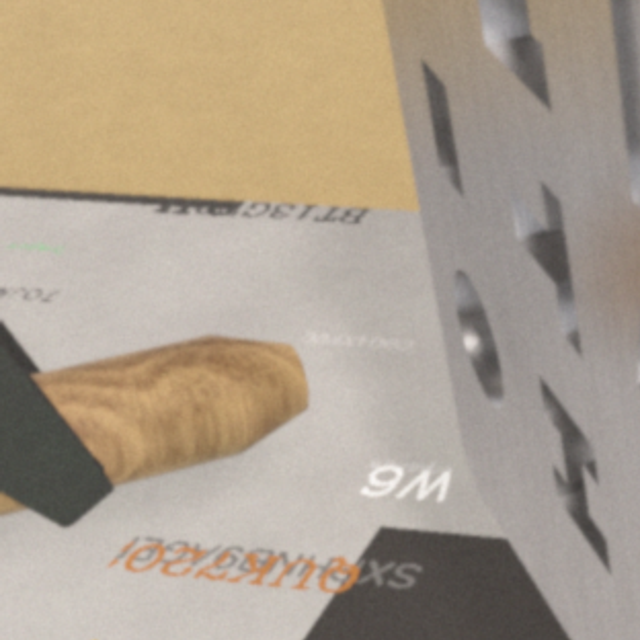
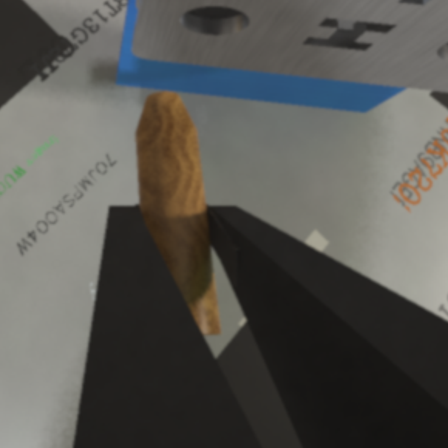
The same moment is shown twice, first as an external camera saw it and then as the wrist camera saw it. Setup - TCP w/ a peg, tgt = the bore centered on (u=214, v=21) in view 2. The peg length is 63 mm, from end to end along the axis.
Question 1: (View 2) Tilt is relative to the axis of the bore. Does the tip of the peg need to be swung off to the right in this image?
Yes.
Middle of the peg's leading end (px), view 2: (162, 98)
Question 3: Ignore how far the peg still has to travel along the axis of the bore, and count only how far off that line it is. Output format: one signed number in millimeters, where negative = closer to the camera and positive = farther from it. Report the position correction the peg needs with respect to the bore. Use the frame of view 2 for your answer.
-3.9
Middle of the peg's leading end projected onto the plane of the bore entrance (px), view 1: (455, 332)
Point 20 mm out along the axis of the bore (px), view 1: (345, 376)
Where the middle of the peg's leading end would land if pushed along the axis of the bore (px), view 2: (167, 24)
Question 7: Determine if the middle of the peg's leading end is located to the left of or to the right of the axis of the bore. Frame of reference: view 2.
Left
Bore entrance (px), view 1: (478, 338)
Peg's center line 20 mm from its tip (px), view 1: (162, 409)
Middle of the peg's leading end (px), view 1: (296, 377)
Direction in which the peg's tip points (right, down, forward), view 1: [0.83, -0.24, 0.51]
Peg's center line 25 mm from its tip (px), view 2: (170, 180)
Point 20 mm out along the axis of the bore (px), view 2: (213, 81)
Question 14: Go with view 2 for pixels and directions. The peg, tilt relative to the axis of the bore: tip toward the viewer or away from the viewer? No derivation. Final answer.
Away
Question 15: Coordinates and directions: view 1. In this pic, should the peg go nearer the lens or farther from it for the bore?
Nearer
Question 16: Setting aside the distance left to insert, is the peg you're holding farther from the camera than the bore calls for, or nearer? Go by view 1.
Farther
